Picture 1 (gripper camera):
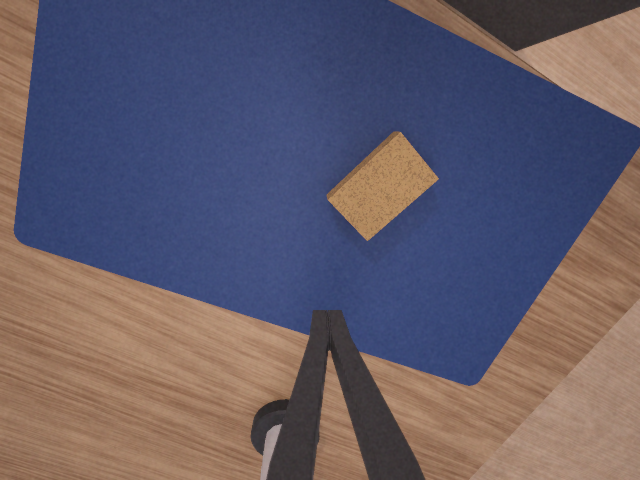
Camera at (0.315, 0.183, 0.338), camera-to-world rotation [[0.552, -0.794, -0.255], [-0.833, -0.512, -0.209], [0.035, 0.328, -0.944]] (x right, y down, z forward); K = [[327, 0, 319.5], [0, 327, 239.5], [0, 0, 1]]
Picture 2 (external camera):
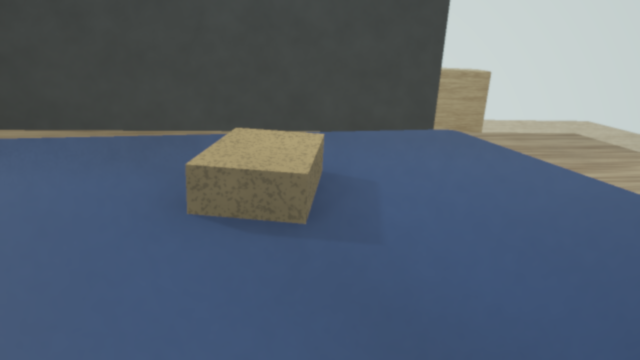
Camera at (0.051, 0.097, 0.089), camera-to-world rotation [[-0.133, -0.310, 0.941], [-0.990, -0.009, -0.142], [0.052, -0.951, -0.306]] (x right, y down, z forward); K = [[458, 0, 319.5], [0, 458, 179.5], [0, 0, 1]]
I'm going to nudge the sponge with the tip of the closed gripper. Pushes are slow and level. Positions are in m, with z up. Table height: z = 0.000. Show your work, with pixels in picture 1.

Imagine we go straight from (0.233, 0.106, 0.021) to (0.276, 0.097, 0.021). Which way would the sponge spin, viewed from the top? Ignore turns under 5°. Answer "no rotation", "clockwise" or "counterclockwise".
Center of mass: (380, 187)
Path: (327, 240) to (358, 210)
The line of the push goes through the center of mass.
That leaves almost no lever to turn it.
Answer: no rotation
